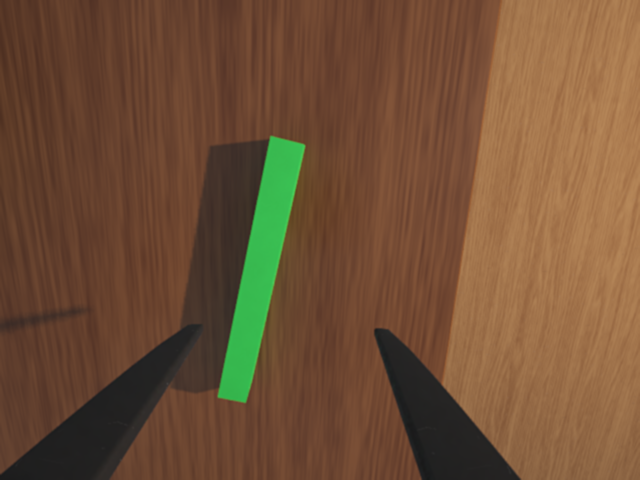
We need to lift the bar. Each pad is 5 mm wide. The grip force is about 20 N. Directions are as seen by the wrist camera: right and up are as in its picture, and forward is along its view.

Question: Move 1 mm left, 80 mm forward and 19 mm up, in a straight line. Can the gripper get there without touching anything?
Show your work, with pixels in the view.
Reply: Path of the gripper's tip: [289, 329] to [297, 273]
Height above the table: 119 mm to 37 mm
Nothing is in the way.
Answer: Yes

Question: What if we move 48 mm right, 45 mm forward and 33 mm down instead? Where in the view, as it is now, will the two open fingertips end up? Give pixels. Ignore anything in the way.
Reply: [305, 363] and [439, 366]

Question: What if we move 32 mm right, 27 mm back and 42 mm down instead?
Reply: [260, 447] and [462, 450]

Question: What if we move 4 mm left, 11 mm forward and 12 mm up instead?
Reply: [202, 299] and [362, 303]

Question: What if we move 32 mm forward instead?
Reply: [222, 313] and [365, 317]

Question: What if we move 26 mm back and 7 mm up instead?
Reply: [182, 326] and [383, 331]

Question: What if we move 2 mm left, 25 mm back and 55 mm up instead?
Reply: [177, 208] and [377, 214]

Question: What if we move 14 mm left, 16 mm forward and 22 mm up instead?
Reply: [187, 278] and [343, 283]

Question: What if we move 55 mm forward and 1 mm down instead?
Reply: [232, 307] and [360, 310]
